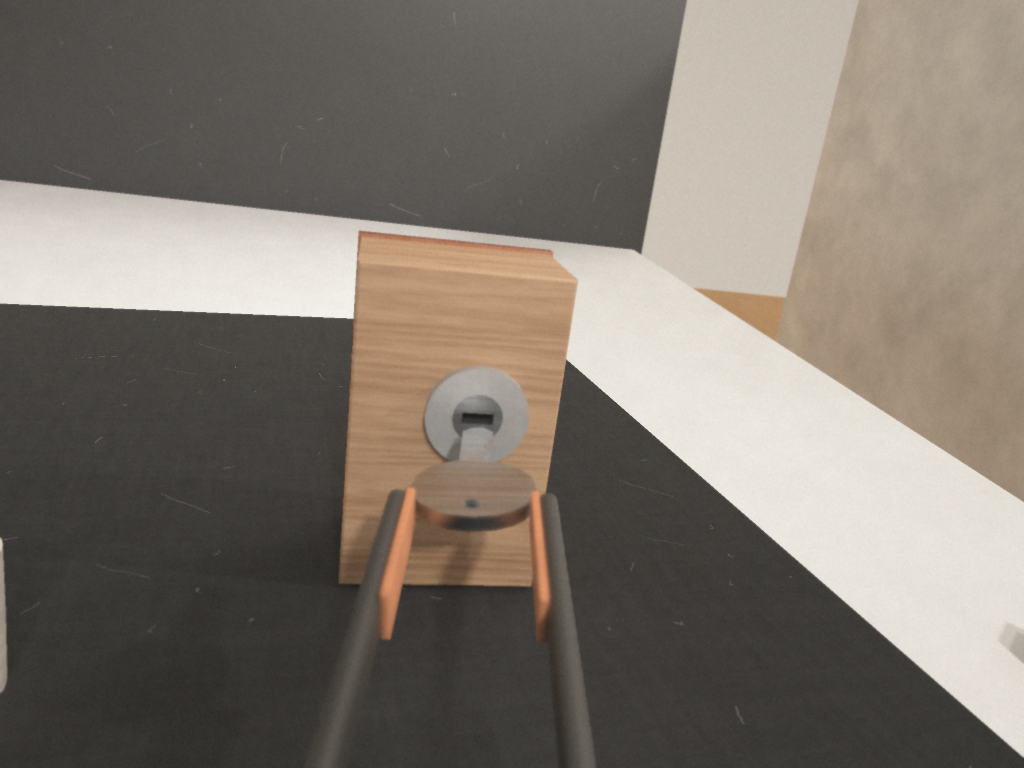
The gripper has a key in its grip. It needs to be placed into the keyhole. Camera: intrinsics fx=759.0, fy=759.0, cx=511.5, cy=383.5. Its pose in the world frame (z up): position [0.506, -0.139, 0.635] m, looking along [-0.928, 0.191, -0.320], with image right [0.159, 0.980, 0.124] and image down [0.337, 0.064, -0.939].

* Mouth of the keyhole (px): [477, 418]
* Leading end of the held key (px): [478, 431]
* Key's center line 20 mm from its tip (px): [476, 463]
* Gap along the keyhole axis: 7 mm
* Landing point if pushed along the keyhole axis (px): [475, 422]
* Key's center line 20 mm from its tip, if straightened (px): [488, 464]

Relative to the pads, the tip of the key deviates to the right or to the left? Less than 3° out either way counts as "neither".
neither

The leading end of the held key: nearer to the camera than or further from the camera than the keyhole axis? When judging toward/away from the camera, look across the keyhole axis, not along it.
Further

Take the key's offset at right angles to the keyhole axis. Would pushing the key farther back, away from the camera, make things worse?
Yes

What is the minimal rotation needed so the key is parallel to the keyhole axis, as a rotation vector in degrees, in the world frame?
[0, 0, 9]

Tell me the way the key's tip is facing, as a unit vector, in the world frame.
[-0.99, 0.15, 0.00]

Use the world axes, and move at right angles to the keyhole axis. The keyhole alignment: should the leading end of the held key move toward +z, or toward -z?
+z

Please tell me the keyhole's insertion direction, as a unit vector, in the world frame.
[-1.00, 0.00, 0.00]

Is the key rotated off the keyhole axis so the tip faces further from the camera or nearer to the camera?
Further

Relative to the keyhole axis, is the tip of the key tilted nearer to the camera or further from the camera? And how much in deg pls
3° further

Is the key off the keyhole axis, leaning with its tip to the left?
No

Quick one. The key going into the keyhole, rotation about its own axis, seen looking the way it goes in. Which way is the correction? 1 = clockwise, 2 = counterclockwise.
1

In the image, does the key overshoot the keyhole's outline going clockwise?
No.
